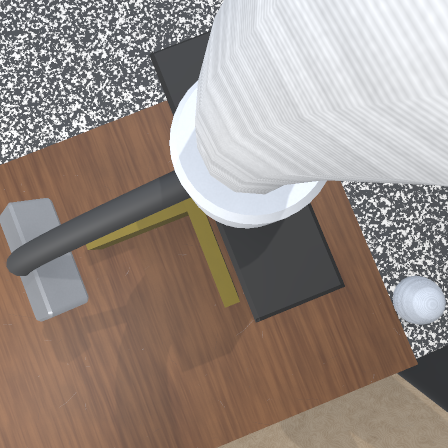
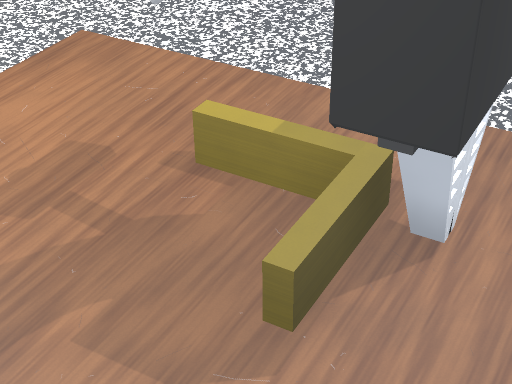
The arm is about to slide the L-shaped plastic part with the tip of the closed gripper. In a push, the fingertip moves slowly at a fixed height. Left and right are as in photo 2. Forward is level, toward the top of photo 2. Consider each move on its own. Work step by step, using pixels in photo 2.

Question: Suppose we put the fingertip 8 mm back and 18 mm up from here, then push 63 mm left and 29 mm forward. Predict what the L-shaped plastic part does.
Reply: Center of mass: [304, 190]
Path: [440, 207] to [298, 173]
Looking along the push, its line passes 2 mm left of the center of mass.
That leaves almost no lever to turn it.
Answer: It slides along with almost no turn.

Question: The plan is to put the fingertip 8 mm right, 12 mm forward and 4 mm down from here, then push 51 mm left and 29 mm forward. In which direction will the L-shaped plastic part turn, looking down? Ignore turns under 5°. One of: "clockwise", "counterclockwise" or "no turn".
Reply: Center of mass: [304, 190]
Path: [442, 221] to [333, 188]
Looking along the push, its line passes 25 mm right of the center of mass.
Pushing on the right turns it counterclockwise.
Answer: counterclockwise
